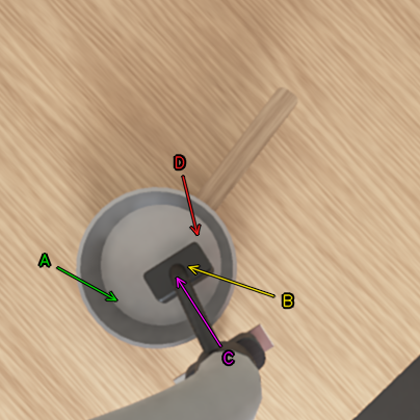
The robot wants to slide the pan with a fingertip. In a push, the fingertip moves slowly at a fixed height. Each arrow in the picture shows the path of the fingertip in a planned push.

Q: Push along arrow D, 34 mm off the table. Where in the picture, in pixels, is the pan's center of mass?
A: (164, 259)

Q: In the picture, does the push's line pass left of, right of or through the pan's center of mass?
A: Right of it

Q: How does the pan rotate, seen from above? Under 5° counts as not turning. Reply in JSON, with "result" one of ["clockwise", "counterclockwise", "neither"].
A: {"result": "clockwise"}
